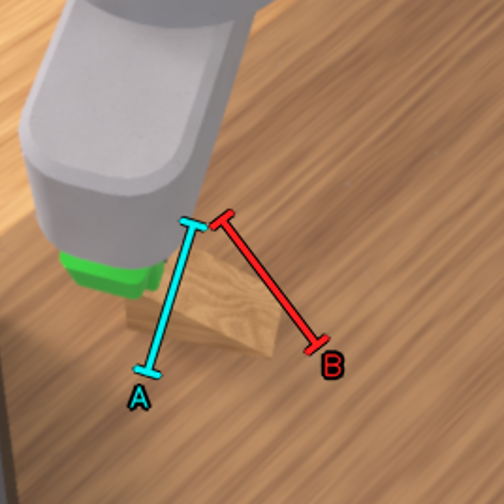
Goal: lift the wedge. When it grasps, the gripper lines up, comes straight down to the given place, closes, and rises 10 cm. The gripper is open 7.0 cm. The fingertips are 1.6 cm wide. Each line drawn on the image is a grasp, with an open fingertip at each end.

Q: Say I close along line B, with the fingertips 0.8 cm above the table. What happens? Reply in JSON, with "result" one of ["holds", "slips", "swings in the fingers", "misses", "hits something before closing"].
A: {"result": "slips"}
